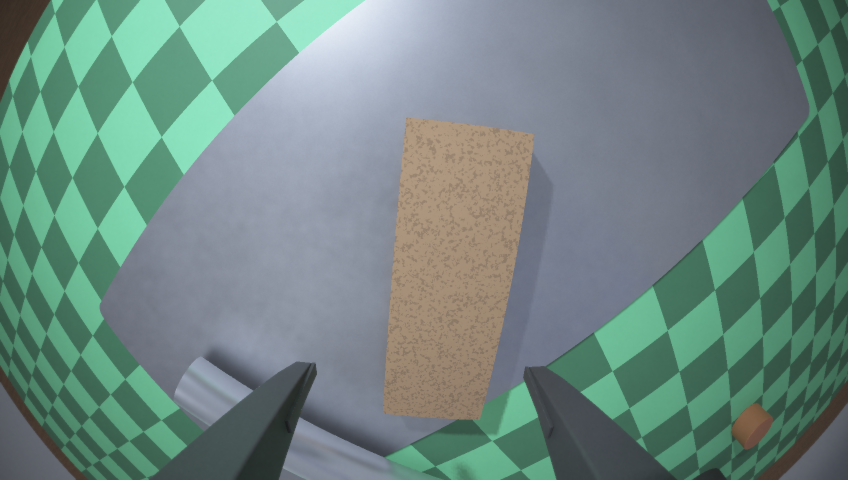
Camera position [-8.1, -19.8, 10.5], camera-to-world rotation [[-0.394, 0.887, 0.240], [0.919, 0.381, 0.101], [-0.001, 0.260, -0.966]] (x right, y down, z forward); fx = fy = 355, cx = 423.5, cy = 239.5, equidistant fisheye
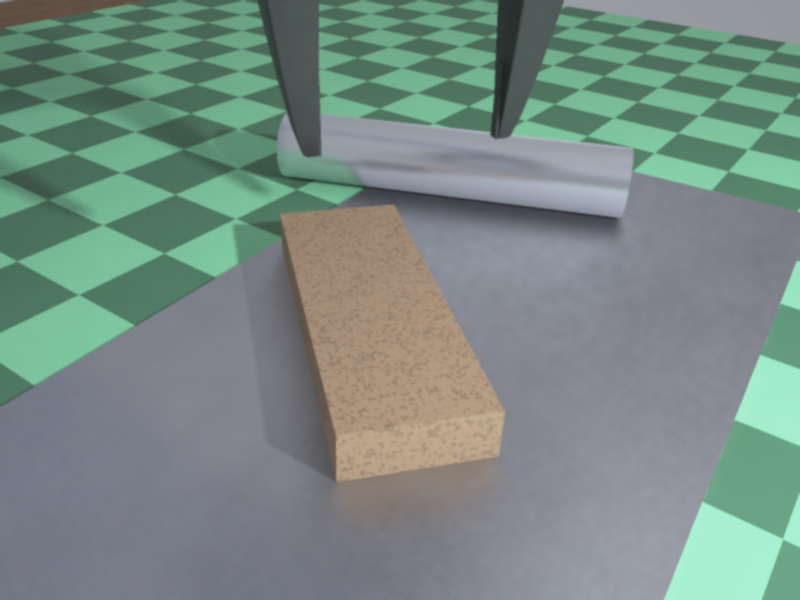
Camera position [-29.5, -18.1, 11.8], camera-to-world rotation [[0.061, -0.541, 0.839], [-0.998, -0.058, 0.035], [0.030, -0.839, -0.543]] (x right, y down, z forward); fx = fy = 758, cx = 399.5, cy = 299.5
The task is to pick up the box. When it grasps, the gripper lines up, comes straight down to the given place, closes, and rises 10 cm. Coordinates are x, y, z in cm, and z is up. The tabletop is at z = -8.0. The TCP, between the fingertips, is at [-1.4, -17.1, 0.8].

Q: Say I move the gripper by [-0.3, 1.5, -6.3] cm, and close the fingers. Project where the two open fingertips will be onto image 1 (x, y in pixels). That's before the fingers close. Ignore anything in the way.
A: [379, 301] and [520, 303]

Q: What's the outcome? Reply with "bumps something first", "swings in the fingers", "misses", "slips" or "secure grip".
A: misses

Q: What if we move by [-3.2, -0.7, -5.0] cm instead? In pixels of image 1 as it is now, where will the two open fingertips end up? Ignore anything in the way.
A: [353, 239] and [515, 243]

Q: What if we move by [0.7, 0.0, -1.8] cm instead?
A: [324, 354] and [503, 358]

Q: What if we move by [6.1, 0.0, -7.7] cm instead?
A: [324, 367] and [441, 372]

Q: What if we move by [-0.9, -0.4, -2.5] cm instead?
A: [330, 310] and [511, 313]

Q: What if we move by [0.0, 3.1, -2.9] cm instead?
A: [404, 354] and [565, 351]

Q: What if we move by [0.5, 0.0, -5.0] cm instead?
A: [341, 315] and [492, 318]

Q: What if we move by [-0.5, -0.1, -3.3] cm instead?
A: [337, 313] and [508, 316]

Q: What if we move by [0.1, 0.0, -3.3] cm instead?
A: [336, 324] and [504, 327]
